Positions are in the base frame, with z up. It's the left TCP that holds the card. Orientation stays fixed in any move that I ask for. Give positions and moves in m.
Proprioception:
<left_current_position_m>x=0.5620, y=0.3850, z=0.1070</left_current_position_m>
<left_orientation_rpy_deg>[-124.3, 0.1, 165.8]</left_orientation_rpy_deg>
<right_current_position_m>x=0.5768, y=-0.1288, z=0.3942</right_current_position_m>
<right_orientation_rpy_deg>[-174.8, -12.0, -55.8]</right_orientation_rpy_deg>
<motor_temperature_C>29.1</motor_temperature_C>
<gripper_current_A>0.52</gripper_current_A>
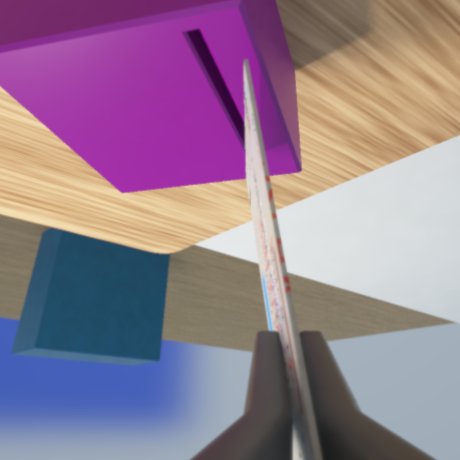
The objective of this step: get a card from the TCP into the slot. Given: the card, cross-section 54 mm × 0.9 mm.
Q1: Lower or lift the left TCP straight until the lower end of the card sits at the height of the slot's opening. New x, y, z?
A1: x=0.5620, y=0.3850, z=0.1005

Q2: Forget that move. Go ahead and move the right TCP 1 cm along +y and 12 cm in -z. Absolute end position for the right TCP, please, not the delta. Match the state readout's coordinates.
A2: x=0.5768, y=-0.1188, z=0.2742

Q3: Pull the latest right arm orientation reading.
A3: [-174.8, -12.0, -55.8]
